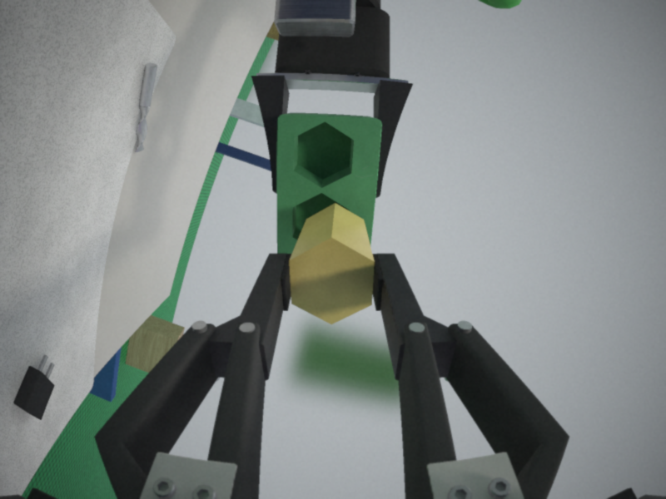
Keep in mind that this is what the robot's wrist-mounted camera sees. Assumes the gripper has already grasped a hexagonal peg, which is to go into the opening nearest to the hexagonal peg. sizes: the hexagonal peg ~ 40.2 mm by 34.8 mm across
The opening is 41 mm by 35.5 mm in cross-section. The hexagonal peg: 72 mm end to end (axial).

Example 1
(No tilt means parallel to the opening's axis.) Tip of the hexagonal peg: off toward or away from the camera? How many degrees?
Away, 5°

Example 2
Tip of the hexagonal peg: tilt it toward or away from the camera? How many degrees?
Toward, 5°

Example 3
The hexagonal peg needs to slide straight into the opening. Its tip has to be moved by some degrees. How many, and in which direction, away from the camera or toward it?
5 degrees, toward the camera.

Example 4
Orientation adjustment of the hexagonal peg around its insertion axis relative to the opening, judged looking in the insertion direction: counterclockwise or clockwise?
clockwise

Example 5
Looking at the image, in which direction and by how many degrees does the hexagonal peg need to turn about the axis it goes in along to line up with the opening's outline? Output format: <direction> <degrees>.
clockwise 3

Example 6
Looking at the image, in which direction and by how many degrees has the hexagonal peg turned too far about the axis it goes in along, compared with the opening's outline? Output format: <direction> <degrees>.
counterclockwise 3

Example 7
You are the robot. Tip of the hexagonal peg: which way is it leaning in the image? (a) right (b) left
a

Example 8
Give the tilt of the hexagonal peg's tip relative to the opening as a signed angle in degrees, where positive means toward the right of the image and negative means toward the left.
+2°

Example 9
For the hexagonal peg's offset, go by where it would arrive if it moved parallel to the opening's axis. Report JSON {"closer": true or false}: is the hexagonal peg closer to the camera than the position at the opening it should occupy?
{"closer": false}

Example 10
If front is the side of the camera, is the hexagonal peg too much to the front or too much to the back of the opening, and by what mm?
Too much to the back, 3.4 mm.

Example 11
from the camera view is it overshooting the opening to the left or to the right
to the right

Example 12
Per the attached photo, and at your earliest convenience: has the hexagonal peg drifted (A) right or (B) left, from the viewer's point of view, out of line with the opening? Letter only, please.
A

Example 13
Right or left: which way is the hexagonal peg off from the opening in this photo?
It's off to the right.
